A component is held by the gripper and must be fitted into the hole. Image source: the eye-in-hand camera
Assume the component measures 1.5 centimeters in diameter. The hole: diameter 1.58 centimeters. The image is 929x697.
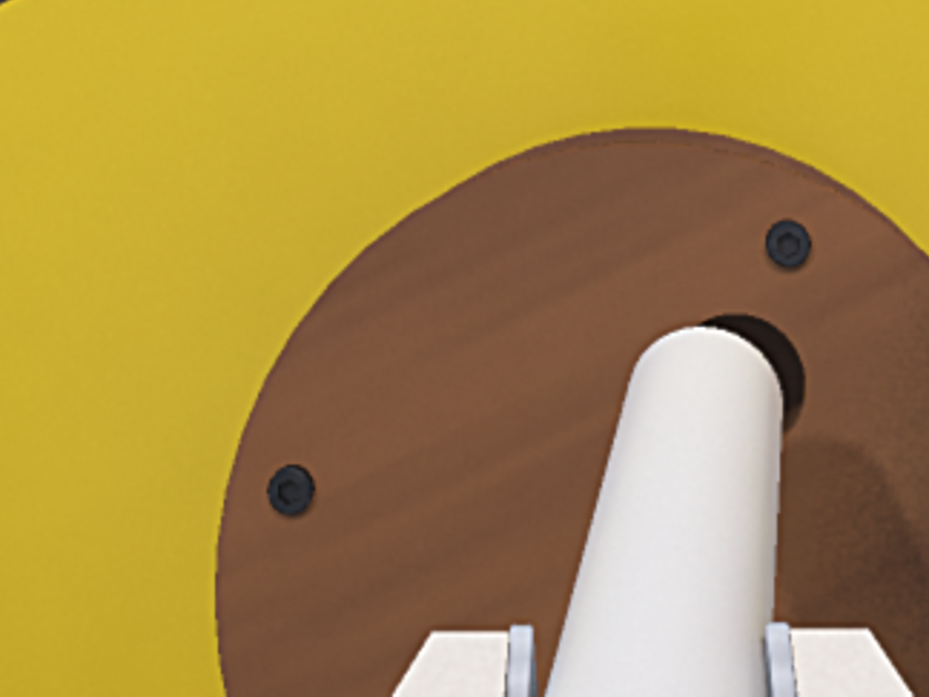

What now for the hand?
Tilt the component's tail end 4° to the right and 13° toward the top of the picture, pivoting on its leading end. Shift the component 3.5 mm to the right and 5.1 mm toward the bottom of the picture. Then push it straight in.
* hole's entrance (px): (736, 384)
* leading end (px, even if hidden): (706, 392)
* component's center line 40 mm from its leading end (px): (665, 651)
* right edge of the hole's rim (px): (805, 385)
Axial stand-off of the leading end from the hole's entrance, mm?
Unclear from nearly end-on: about 11 to 31 mm. A look from the side would help.
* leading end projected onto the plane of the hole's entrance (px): (706, 338)
